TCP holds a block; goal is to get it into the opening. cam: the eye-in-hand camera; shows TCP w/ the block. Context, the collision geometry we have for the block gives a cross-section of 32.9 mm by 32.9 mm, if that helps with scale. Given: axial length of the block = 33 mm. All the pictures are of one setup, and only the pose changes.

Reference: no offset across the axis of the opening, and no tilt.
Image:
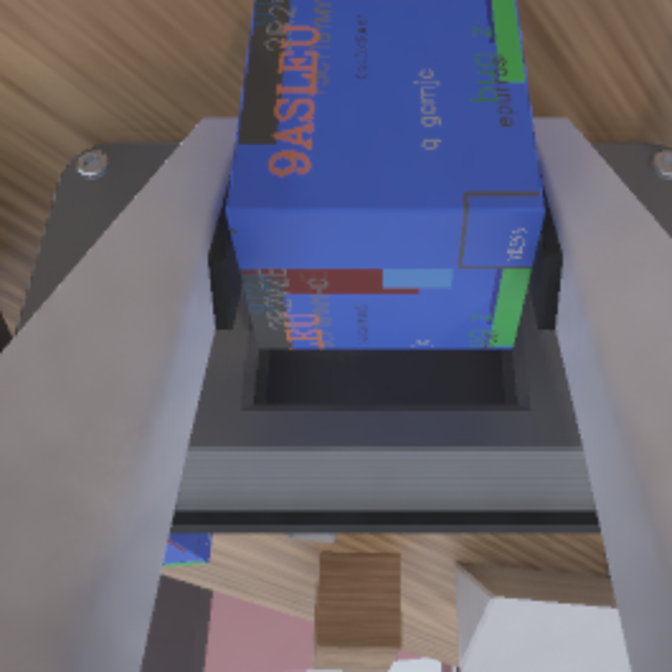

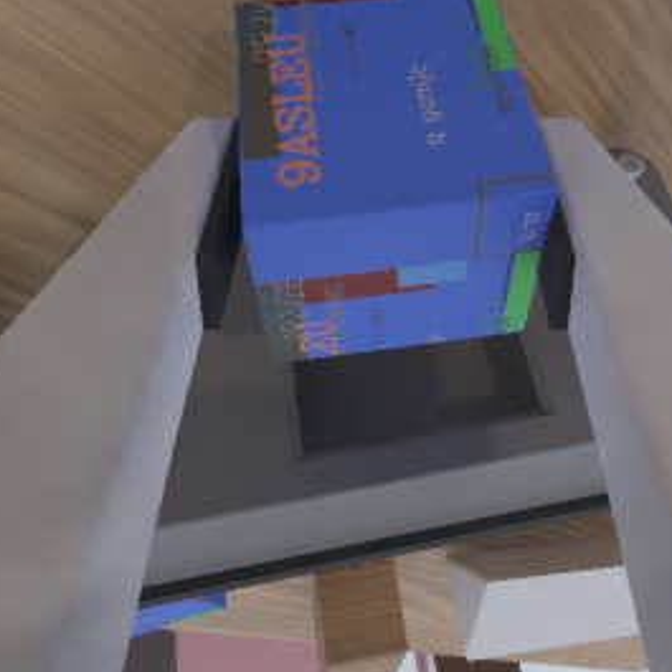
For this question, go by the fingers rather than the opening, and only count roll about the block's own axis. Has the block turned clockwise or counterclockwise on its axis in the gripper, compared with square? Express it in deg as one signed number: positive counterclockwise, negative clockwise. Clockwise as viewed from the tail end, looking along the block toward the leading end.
7.7

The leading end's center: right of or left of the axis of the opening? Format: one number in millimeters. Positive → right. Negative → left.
-2.9

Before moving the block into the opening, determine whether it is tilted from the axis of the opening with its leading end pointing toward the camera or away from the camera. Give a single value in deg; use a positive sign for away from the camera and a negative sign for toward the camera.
0.0

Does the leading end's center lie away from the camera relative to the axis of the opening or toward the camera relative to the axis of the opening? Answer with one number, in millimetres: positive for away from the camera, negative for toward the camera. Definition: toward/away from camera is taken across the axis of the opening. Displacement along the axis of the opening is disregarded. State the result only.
-0.4
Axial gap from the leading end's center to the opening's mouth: 24.3 mm
